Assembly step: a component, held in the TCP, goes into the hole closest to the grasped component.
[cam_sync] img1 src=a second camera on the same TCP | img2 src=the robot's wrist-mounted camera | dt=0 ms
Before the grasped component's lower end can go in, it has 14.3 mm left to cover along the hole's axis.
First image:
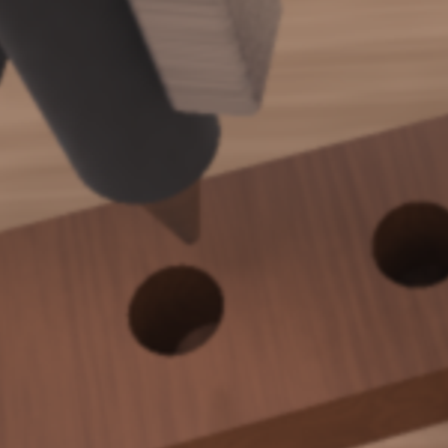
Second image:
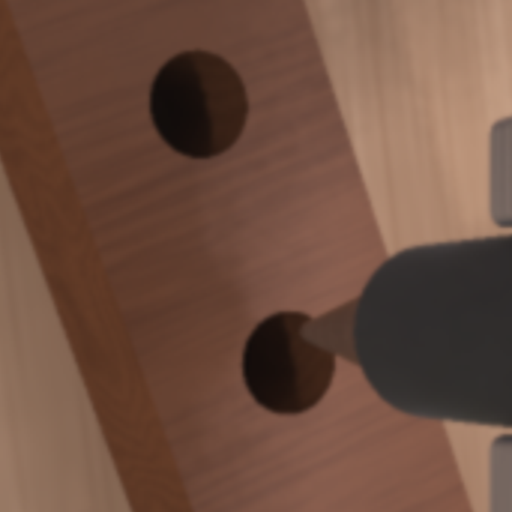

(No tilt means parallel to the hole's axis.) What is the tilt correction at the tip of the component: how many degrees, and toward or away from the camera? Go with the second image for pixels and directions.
2° toward the camera
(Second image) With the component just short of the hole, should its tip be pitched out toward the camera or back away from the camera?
Out toward the camera
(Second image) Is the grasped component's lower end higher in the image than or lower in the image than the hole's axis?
higher
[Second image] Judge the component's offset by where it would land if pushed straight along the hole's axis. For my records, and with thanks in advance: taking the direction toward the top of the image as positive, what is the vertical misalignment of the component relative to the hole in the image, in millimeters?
+4.0 mm
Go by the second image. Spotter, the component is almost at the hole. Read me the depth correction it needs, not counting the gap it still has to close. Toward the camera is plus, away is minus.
-5.5 mm
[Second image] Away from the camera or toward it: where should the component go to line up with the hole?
Away from it
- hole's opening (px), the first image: (176, 309)
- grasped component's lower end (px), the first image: (190, 236)
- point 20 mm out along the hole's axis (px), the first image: (135, 252)
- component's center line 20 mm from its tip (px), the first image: (155, 159)
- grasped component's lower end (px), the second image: (310, 331)
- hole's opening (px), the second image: (289, 363)
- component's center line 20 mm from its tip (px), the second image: (404, 331)
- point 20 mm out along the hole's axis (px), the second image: (376, 372)
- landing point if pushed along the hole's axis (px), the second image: (252, 328)
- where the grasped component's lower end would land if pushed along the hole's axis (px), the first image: (215, 277)
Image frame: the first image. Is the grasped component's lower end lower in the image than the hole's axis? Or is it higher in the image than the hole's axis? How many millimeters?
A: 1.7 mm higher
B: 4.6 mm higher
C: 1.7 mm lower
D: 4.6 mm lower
B
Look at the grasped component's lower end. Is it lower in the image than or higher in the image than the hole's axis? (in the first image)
higher
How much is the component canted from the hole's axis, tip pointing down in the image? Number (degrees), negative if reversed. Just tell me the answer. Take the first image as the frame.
2
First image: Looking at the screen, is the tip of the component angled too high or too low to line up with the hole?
Too low
